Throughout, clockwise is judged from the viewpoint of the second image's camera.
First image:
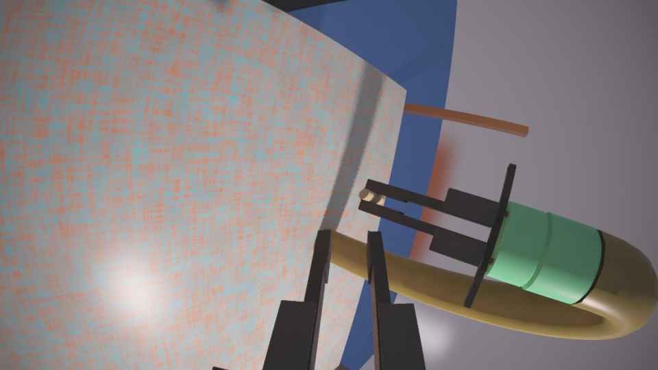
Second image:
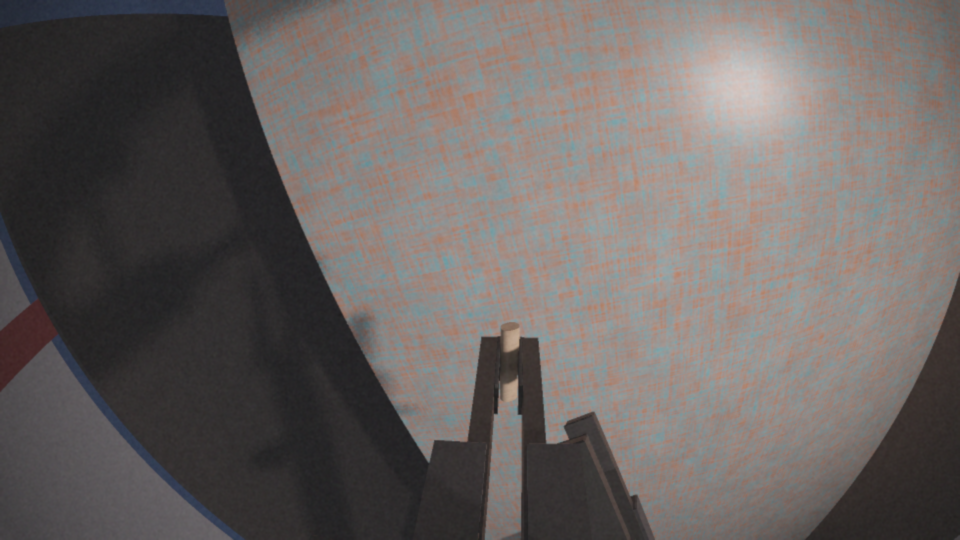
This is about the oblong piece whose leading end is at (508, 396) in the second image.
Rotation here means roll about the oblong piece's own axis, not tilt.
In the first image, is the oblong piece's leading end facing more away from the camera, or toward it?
Toward
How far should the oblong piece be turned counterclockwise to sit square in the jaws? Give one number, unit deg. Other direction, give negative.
-28
